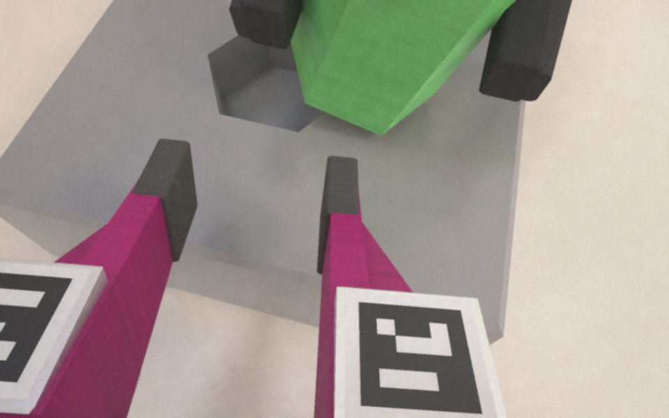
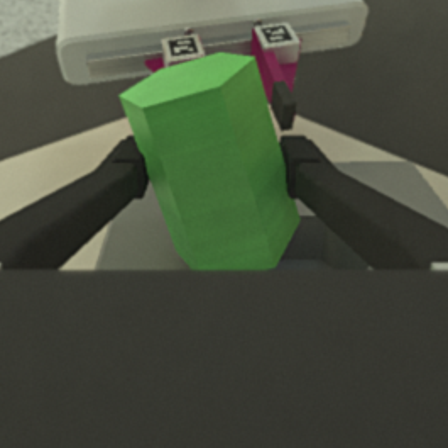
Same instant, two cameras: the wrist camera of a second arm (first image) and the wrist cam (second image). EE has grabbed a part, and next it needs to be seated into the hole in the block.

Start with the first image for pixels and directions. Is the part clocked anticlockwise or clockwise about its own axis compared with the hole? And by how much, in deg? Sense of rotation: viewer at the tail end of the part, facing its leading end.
1° clockwise

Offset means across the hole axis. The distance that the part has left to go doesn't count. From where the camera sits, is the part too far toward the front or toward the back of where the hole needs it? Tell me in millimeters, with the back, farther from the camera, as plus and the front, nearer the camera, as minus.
-5.3 mm

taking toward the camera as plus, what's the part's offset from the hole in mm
+5.3 mm

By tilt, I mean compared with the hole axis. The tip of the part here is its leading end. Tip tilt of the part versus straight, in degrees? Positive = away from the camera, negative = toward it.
+9°

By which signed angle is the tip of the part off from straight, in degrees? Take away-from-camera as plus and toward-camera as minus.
+9°

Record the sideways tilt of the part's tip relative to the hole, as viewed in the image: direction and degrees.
Left, 15°

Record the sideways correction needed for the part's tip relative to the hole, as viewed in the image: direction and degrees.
Right, 15°
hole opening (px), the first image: (280, 70)
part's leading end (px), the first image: (362, 64)
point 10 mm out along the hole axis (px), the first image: (277, 42)
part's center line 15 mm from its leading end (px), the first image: (384, 25)
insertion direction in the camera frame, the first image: [-0.02, 0.46, 0.89]
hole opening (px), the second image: (306, 253)
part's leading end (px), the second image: (237, 235)
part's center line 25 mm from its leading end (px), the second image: (214, 165)
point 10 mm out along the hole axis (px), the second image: (308, 227)
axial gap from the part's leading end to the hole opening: 7.9 mm
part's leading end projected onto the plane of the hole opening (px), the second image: (237, 256)
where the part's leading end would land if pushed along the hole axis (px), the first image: (360, 85)
